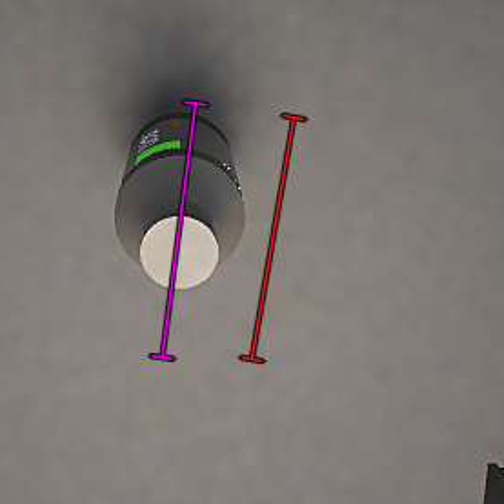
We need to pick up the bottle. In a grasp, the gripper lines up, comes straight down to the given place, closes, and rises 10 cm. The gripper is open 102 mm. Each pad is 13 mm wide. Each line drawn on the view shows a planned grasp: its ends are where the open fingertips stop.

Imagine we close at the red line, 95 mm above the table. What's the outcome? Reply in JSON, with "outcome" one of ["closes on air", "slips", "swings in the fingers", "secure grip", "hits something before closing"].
{"outcome": "closes on air"}
